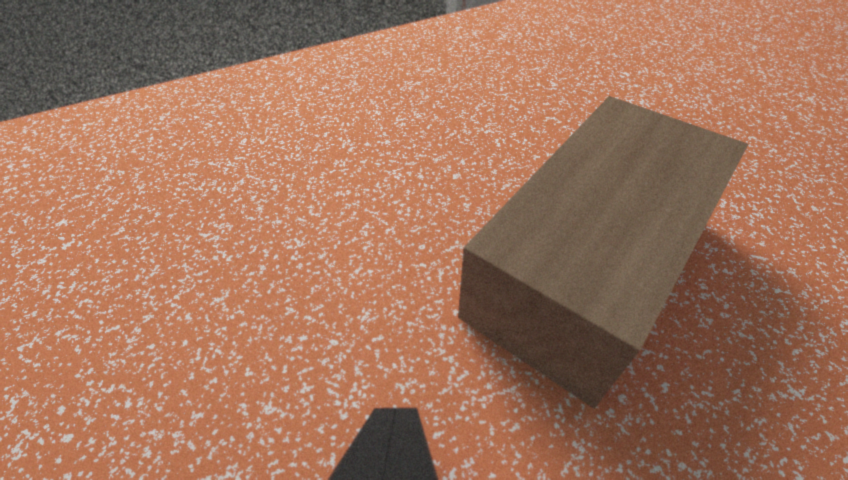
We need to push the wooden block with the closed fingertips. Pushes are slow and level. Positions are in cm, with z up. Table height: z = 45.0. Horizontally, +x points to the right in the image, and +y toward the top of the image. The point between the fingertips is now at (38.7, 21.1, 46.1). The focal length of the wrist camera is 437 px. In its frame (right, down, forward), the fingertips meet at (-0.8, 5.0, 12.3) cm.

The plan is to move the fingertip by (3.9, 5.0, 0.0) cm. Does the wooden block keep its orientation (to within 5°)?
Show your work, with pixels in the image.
The push goes from (396, 417) to (511, 272).
In the image, it goes mostly up.
The center of mass is at (602, 231). Projected to the push's height, it's at (595, 246).
The push's line passes left of the center of mass.
Pushing up, left of the center of mass, turns it clockwise.
Answer: No

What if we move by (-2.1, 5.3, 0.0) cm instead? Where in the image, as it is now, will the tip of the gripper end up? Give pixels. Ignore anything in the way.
(344, 267)
